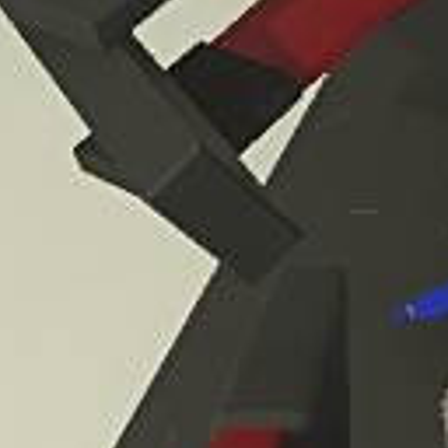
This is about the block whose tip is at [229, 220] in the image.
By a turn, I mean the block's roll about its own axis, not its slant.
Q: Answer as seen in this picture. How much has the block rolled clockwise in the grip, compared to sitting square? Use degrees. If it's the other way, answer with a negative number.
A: -21
